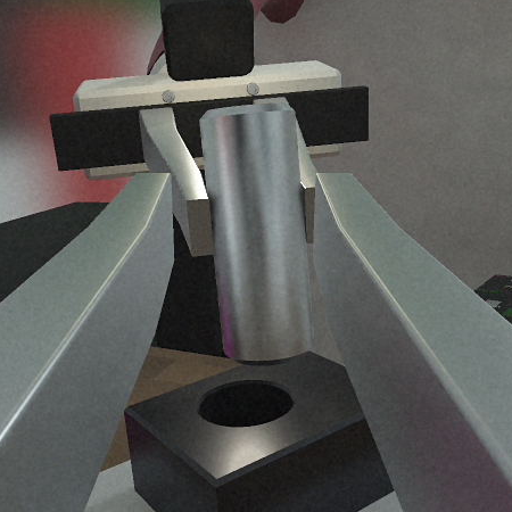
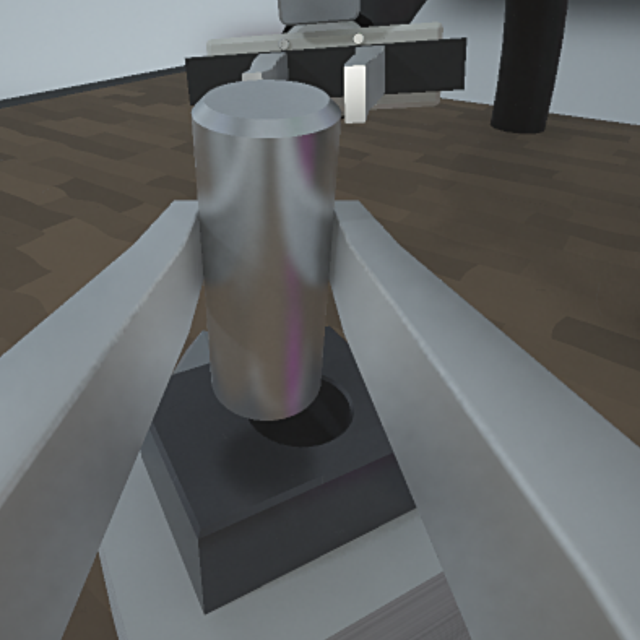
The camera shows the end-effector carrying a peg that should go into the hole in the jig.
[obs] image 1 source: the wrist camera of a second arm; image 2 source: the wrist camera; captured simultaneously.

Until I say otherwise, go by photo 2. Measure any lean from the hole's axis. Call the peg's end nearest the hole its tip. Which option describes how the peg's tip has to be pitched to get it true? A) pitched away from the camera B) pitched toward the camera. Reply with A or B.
B
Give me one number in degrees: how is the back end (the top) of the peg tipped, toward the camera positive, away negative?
+5°
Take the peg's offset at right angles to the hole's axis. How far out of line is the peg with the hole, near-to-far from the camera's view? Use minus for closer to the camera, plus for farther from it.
-5 mm
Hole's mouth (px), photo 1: (245,401)
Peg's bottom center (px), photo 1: (269,353)
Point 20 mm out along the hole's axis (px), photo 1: (238,327)
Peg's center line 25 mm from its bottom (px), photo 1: (260,258)
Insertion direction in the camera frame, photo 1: [0.09, 0.97, 0.23]
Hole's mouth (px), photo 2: (299,405)
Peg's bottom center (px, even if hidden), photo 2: (266,383)
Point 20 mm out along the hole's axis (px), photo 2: (302,335)
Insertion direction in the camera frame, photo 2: [0.00, 0.88, 0.47]
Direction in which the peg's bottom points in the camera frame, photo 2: [0.00, 0.84, 0.55]
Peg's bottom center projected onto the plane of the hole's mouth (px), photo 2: (266,419)
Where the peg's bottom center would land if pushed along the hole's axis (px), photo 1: (272,390)
